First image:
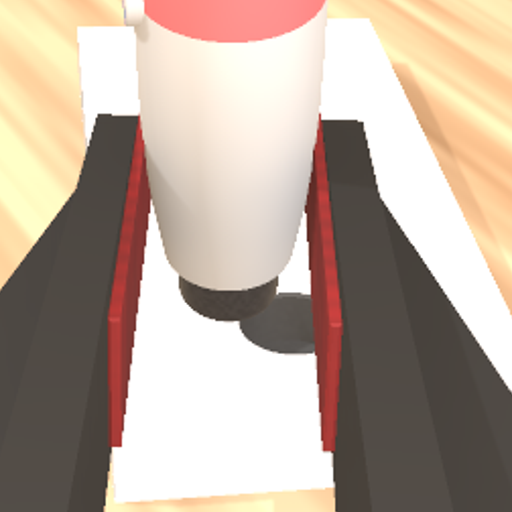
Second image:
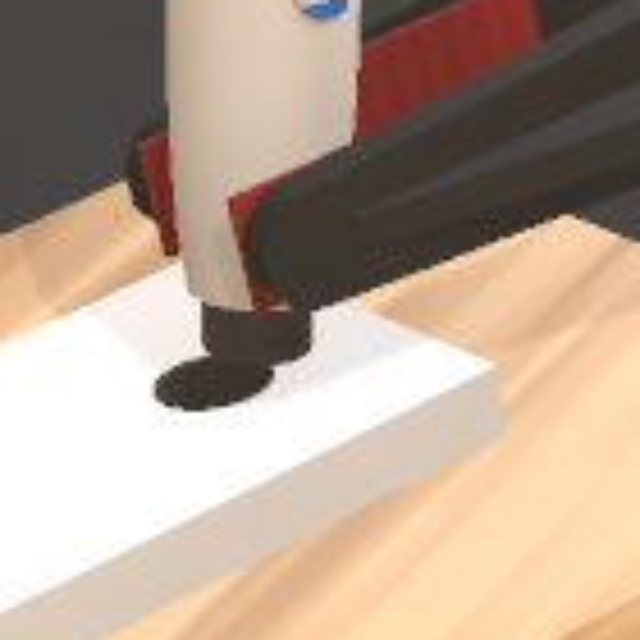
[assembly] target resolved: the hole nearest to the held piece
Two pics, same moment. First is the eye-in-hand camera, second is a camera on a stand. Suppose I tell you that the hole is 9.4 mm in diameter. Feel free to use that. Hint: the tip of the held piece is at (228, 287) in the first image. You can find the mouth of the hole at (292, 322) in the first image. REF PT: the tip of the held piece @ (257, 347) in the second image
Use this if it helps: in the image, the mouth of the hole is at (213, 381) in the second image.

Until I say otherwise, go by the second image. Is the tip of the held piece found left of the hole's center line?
no

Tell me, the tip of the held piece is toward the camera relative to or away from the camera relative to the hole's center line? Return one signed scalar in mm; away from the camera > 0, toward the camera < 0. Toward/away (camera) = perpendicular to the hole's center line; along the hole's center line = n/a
-5

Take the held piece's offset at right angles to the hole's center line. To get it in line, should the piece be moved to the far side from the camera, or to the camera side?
To the far side from the camera, 5 mm.

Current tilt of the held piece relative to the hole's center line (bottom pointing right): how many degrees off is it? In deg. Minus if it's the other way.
-10

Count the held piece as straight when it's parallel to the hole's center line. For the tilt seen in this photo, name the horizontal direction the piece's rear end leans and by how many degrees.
Right, 10°

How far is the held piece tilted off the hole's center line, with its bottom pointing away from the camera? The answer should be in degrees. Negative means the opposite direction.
-4
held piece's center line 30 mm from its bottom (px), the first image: (230, 13)
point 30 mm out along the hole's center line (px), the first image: (306, 25)
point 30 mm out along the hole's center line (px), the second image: (152, 47)
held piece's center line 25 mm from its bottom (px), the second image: (262, 52)
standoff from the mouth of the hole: 5 mm
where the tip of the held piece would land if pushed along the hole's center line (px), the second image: (266, 398)
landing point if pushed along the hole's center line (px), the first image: (227, 331)
